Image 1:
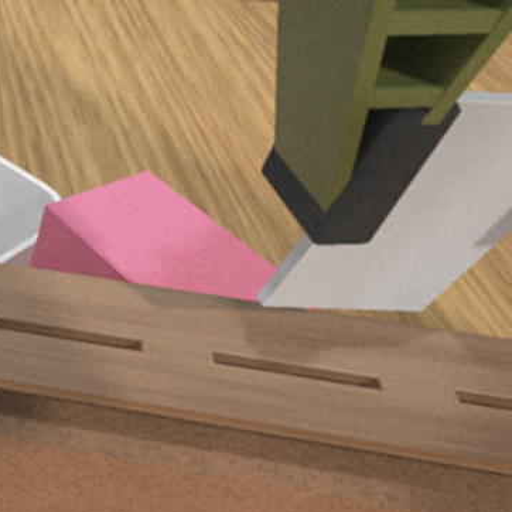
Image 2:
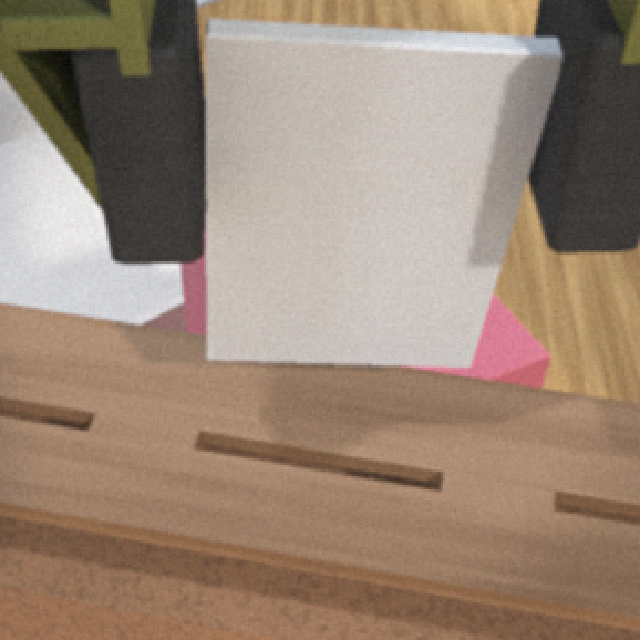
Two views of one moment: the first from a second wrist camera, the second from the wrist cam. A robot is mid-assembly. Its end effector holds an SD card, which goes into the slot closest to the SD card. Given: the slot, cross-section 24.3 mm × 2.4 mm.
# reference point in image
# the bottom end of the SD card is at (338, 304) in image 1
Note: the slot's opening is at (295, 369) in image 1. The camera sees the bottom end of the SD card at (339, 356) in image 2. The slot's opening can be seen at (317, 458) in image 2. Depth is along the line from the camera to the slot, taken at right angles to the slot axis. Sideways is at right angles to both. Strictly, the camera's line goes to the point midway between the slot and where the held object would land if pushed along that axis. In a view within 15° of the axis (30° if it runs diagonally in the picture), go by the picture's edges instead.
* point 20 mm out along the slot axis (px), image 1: (374, 272)
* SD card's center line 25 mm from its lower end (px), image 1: (478, 155)
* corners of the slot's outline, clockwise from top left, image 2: (200, 429), (442, 470), (440, 489), (193, 447)
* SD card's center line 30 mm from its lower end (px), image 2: (382, 62)
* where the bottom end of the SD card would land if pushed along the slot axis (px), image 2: (334, 435)
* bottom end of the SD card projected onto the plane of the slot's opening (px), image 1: (298, 354)
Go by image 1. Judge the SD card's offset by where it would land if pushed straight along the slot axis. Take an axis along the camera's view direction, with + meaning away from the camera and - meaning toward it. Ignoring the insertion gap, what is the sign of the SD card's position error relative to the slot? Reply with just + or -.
+
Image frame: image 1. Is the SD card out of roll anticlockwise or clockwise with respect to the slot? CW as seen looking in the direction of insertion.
anticlockwise
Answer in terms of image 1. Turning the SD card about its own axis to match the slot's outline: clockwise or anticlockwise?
clockwise
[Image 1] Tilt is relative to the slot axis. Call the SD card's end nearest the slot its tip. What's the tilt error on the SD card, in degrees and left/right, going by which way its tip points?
4° left
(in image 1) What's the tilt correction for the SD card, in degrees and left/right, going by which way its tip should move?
4° right
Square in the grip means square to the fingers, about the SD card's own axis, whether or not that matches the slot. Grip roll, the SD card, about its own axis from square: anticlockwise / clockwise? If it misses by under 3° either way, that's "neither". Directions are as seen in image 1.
neither
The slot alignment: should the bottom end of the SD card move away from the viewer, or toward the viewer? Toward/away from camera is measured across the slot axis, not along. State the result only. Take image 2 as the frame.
toward
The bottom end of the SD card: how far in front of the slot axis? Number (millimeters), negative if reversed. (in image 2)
-3.1
